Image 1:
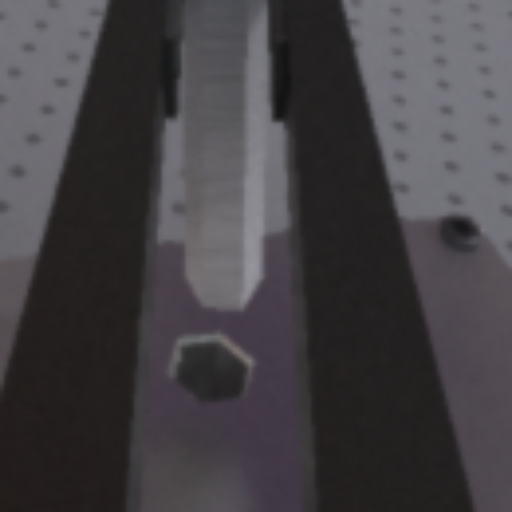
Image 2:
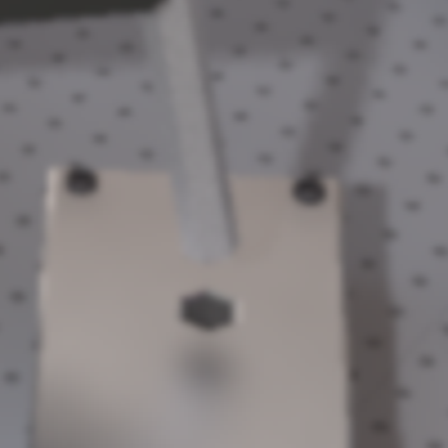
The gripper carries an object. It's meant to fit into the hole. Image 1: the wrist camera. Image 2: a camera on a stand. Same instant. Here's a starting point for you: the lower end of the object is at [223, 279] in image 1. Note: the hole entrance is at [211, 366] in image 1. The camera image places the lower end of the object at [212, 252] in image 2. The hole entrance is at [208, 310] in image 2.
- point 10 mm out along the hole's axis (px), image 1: [222, 291]
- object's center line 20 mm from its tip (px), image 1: [224, 155]
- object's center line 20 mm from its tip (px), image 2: [192, 136]
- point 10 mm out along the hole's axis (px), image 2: [211, 260]
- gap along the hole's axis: 11.4 mm
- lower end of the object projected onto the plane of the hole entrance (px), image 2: [209, 310]
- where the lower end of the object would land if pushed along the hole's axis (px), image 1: [210, 365]

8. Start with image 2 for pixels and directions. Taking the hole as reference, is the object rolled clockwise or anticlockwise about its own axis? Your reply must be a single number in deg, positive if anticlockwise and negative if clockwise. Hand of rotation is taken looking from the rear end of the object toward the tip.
-18

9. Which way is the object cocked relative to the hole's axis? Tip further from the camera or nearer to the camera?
nearer

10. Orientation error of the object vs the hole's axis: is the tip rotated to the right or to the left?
right

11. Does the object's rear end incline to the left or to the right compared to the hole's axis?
left
